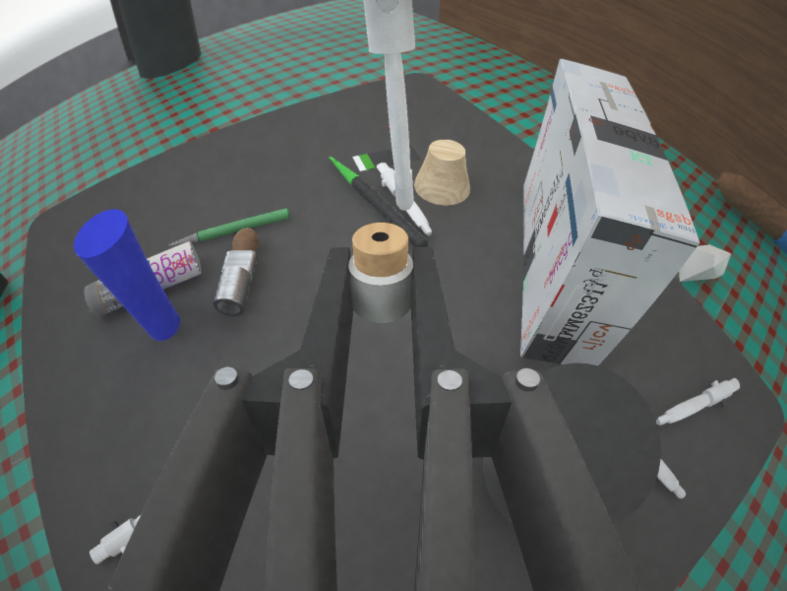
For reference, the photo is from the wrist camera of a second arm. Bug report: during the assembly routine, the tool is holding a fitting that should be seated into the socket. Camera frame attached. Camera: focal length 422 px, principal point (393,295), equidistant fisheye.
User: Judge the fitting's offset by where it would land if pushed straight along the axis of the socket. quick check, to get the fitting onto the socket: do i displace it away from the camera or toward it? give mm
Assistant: away from the camera, 3.1 mm
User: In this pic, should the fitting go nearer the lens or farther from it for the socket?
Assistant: Farther
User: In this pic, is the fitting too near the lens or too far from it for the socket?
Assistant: Too near
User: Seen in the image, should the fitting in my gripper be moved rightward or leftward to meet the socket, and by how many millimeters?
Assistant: Leftward, 6.2 mm
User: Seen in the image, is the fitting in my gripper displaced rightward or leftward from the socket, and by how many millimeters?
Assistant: Rightward, 6.2 mm
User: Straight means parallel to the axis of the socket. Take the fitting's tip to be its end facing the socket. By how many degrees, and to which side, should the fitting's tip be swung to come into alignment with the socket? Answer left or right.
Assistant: 5 degrees, left
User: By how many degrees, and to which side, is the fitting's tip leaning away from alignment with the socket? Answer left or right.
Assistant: 5 degrees, right
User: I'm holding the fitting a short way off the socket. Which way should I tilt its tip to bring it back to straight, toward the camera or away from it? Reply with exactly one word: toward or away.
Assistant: toward
